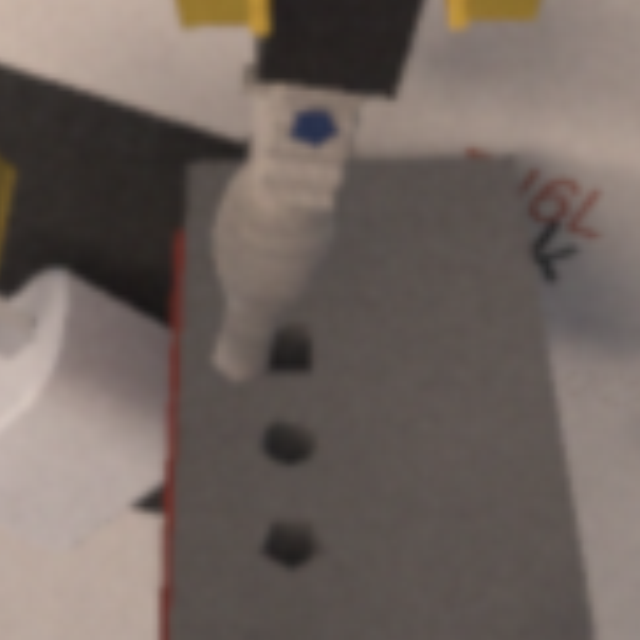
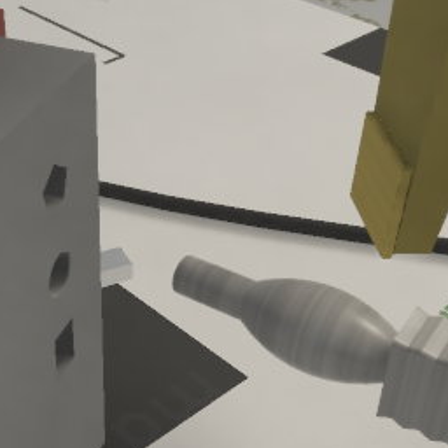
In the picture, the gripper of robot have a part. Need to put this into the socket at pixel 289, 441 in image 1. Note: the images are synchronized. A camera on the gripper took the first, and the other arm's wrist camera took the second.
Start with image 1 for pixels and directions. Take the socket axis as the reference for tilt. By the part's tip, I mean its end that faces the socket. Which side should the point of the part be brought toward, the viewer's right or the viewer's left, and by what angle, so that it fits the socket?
The viewer's right, 11.5°

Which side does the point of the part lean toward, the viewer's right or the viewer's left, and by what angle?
The viewer's left, 11.5°

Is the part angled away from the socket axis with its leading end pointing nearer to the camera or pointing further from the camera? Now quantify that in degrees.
1.0° further

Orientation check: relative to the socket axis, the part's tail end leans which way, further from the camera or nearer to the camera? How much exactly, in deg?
1.0° nearer

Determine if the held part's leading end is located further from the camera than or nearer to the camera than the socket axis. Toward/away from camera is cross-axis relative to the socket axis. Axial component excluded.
nearer

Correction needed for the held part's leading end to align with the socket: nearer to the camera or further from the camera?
further
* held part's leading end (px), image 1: [240, 362]
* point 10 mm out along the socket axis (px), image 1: [287, 384]
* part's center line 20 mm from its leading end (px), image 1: [274, 230]
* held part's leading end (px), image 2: [182, 273]
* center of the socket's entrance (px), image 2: [60, 273]
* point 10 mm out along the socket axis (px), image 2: [127, 292]
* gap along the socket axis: 0.016 m
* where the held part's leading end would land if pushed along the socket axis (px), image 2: [75, 244]
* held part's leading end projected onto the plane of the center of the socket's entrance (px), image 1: [246, 454]

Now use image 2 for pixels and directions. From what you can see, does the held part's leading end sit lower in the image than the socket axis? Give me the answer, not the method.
no

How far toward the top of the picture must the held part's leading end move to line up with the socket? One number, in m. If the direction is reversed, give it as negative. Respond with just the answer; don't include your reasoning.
-0.004
